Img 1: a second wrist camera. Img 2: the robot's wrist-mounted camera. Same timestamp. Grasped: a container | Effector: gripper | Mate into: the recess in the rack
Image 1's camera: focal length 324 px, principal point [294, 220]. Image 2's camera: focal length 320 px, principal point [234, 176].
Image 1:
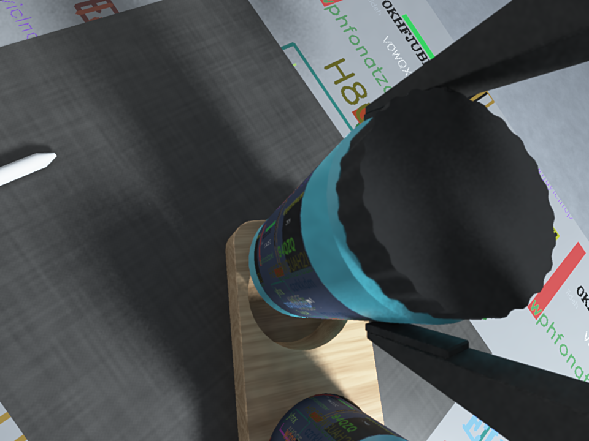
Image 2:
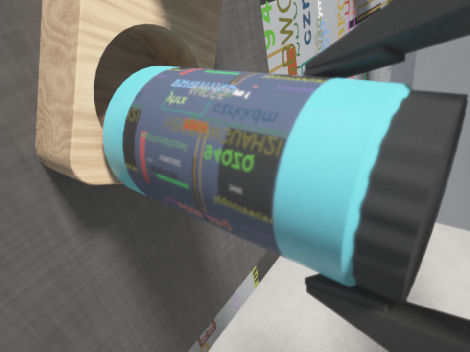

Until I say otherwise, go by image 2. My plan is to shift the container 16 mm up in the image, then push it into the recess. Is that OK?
Not yet. Tilt the container's back end 2° up in the image, pivoting on its leading end. Then make that move, and slide it straight in.
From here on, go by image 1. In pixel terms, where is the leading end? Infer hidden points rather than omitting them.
[300, 261]
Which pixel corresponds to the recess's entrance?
[304, 290]
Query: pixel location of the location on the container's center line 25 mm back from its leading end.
[317, 254]
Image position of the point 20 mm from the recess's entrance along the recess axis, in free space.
[317, 289]
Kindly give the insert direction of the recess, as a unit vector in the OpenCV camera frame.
[-0.32, 0.21, 0.92]
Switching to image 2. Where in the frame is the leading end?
[159, 131]
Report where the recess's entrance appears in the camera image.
[157, 97]
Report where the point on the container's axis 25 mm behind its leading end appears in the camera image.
[195, 141]
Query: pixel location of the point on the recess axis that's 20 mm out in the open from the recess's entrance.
[186, 100]
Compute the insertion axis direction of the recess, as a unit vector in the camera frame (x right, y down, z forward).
[-0.79, -0.20, 0.58]
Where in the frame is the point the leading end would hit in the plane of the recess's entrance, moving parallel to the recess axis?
[155, 131]
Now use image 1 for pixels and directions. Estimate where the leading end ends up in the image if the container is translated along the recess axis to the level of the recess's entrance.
[299, 262]
